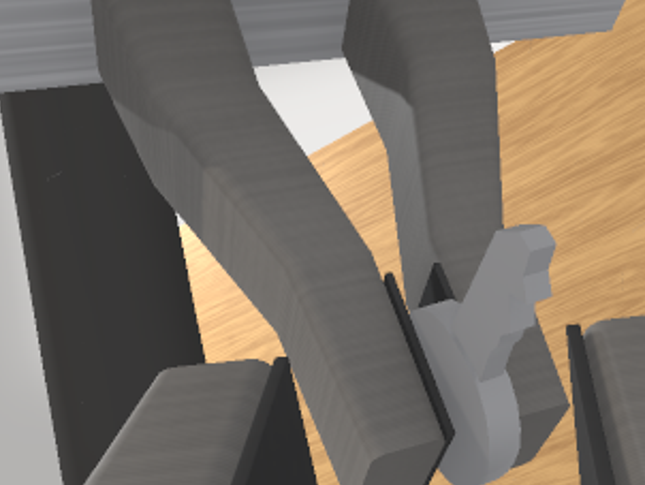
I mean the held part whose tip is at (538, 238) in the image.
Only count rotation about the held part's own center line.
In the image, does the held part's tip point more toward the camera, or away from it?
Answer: toward

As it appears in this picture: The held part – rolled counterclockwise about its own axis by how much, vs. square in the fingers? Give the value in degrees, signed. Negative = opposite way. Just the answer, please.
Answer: 5
